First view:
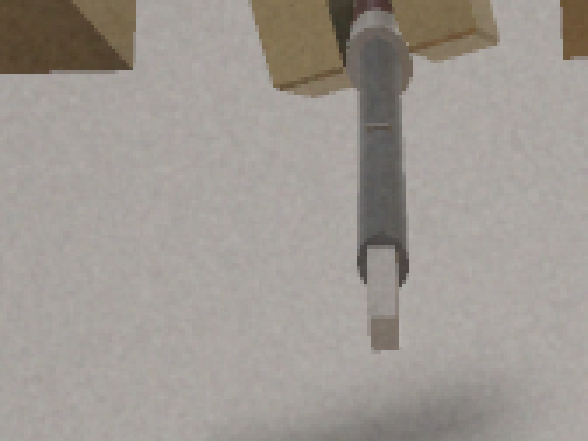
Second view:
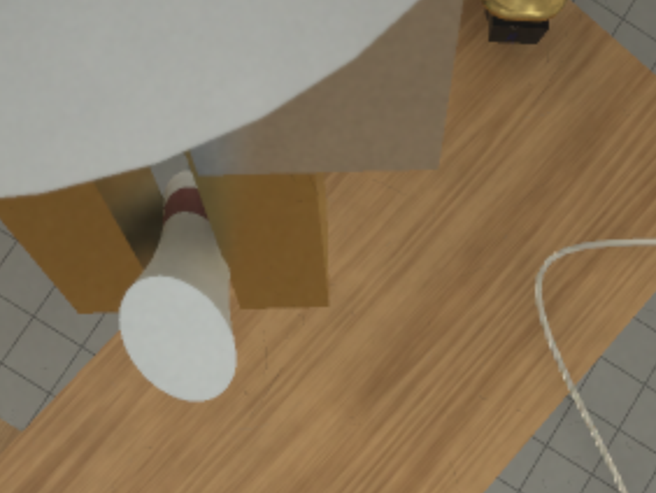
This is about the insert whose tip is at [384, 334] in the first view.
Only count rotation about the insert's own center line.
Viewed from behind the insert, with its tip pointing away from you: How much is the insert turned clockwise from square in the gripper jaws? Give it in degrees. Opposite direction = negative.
-21
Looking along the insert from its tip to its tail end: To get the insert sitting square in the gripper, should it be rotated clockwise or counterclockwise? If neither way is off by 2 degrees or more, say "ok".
Counterclockwise
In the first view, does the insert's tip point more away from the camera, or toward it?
Toward
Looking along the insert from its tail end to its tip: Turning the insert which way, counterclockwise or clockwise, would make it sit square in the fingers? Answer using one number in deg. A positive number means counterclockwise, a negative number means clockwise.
-21
